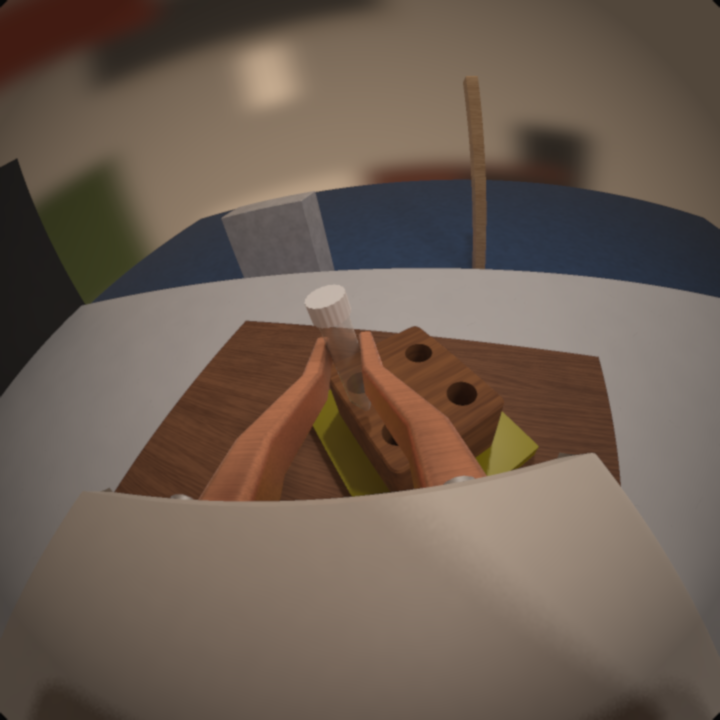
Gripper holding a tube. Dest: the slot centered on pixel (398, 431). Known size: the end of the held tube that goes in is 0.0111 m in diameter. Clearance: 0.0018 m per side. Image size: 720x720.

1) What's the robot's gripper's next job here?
Tilt the tube's top 4 degrees to the right, pivoting on its tip. Move the tube 11.6 mm to the right and 12.5 mm toward the viewer. Then guide it straight in.

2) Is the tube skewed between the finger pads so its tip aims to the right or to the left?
Right

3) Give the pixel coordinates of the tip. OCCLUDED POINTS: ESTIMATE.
x=366, y=408

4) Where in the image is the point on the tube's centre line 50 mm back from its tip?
x=333, y=319

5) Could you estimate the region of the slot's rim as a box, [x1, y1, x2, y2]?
[381, 417, 415, 445]

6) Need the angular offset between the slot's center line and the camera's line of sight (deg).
34 degrees

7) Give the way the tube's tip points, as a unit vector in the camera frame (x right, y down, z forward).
[0.24, 0.71, 0.67]

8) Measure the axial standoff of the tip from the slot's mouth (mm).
4.4 mm

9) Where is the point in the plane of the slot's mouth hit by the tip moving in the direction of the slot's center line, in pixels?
x=368, y=414

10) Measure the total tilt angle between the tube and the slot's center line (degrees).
4 degrees
